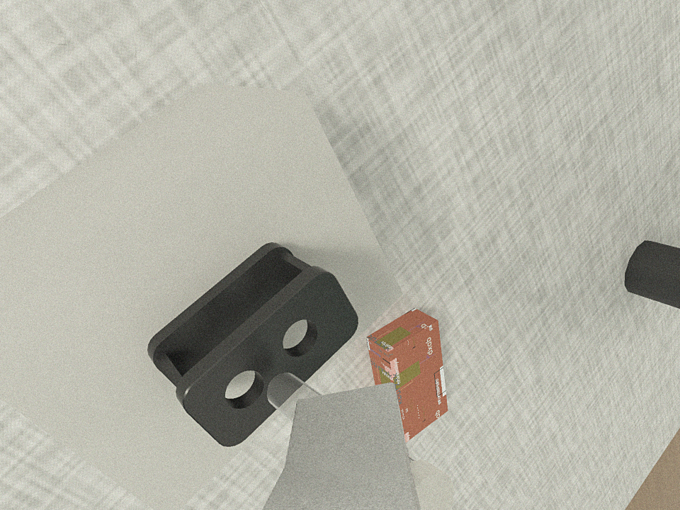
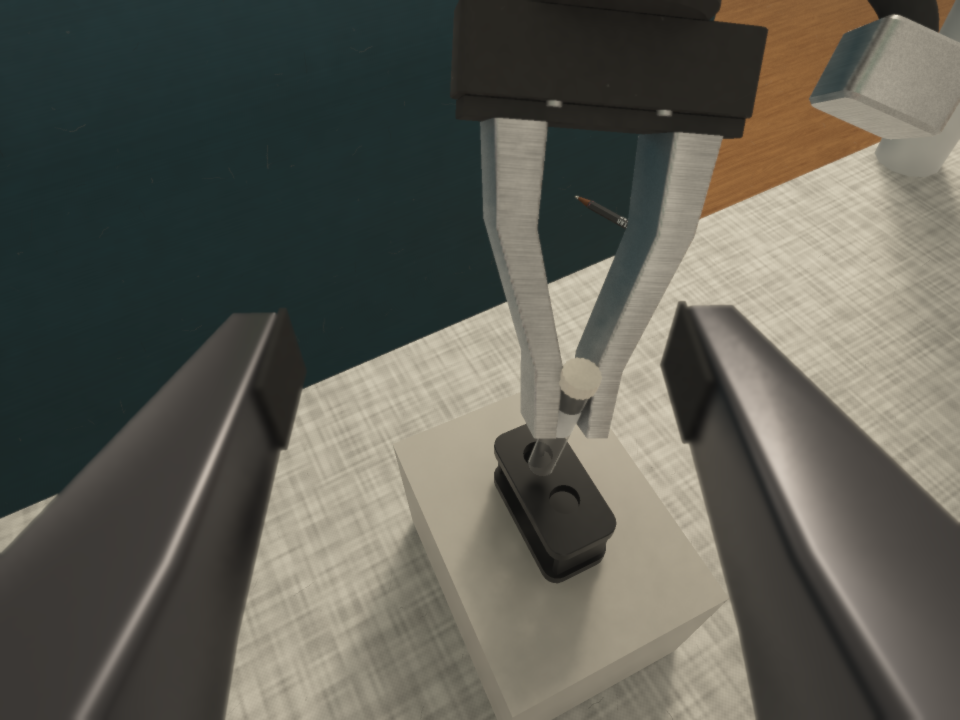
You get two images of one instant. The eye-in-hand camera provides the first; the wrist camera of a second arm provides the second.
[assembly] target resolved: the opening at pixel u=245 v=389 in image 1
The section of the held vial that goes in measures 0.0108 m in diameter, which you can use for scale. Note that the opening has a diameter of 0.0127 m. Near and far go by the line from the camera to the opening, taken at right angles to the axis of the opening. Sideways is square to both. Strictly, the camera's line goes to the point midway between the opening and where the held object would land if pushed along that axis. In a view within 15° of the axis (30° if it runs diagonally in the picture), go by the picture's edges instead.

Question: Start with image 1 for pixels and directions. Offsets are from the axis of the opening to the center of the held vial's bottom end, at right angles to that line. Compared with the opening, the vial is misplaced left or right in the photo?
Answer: Right
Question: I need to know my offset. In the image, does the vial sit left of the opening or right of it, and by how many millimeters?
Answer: Right of it, 8 mm
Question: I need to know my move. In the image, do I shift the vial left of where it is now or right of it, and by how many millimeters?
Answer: Left of it, 8 mm
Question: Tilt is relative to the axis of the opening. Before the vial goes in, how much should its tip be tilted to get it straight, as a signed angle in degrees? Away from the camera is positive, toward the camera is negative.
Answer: -8°
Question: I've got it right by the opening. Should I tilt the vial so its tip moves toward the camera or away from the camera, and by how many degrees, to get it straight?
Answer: Tip toward the camera, 8°
